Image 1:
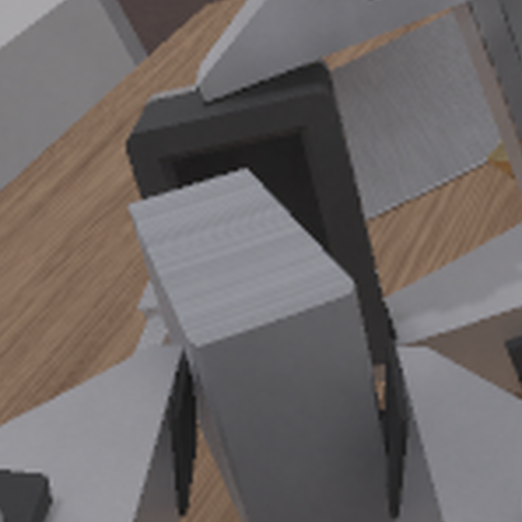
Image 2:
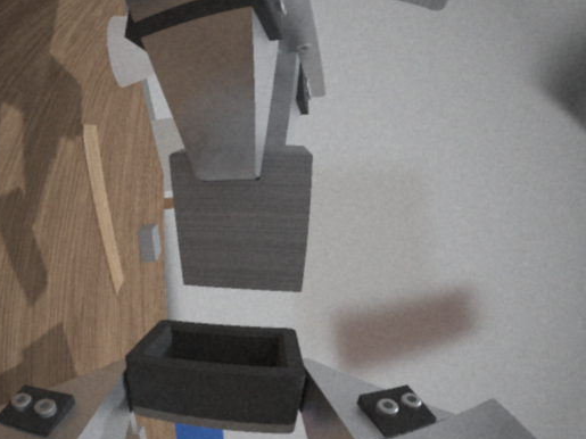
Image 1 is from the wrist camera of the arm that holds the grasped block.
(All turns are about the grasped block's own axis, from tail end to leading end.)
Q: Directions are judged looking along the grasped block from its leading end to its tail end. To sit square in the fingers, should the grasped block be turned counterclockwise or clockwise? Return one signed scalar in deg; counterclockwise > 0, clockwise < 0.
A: 13
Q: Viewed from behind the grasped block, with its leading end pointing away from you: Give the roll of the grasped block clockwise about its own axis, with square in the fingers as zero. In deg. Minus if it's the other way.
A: -13
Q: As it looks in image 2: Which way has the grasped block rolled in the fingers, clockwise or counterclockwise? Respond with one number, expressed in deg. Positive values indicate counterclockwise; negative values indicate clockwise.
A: 13
